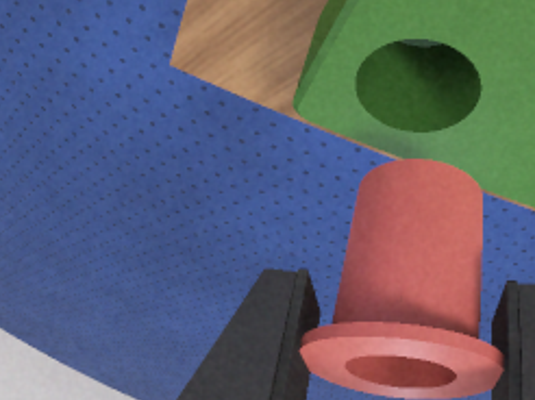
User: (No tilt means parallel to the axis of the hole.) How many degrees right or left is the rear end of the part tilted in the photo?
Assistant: 2° left.
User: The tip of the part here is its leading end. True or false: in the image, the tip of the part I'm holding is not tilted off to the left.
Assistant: True
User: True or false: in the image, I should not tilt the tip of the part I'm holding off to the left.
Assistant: False
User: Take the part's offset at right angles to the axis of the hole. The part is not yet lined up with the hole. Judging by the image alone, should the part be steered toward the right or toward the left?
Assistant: Toward the left
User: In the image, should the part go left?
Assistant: Yes
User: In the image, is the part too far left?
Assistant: No
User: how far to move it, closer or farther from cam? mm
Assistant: closer, 13 mm
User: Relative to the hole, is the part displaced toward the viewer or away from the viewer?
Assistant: Away from the viewer
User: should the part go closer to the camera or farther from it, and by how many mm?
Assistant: closer to the camera, 13 mm
